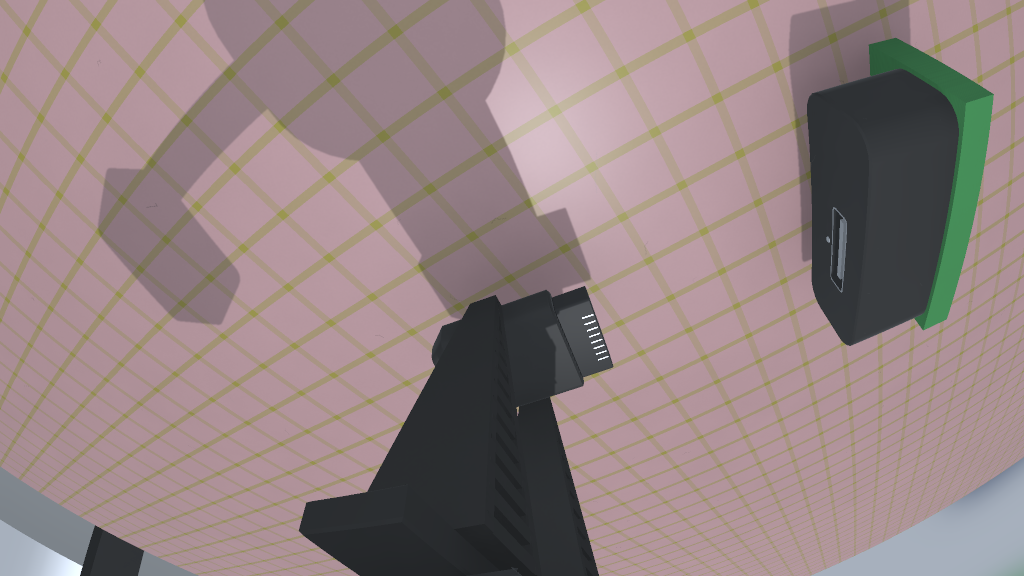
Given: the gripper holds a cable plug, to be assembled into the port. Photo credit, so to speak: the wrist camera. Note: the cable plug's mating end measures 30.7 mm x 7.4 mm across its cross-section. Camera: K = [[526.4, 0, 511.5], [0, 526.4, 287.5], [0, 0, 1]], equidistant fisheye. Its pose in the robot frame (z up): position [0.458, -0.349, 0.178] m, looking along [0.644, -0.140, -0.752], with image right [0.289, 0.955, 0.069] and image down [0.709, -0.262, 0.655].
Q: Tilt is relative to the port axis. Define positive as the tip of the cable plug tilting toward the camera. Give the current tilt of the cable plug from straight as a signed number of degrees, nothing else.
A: -2
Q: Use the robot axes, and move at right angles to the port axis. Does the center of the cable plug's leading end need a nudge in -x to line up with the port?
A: no
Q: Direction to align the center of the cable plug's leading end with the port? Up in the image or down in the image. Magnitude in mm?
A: 2 mm down
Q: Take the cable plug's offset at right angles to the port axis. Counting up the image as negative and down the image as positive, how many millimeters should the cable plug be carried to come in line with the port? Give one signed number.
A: +2 mm
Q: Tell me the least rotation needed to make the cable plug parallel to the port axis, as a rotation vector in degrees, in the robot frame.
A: [2, 0, 1]
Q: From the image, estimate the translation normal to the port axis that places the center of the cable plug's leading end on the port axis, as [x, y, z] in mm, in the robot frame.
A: [1.7, 0.2, 1.8]
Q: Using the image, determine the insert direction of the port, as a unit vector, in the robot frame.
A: [-0.09, 1.00, 0.00]
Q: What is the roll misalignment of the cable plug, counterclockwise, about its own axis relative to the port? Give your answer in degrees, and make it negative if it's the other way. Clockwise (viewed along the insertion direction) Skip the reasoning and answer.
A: 7
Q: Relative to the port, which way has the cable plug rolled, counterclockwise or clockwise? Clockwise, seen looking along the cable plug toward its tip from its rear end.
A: counterclockwise
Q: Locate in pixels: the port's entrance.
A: (838, 251)
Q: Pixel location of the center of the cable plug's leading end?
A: (600, 328)
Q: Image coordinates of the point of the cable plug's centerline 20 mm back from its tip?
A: (540, 348)
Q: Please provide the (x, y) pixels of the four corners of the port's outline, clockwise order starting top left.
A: (833, 207), (846, 221), (841, 292), (830, 277)
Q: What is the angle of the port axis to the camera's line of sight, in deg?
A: 66
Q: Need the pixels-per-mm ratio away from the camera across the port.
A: 1.2
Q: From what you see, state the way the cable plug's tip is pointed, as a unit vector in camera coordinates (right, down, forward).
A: [0.93, -0.33, -0.15]
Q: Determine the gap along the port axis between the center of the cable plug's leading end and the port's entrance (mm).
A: 83
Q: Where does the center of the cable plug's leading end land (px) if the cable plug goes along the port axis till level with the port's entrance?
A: (835, 244)
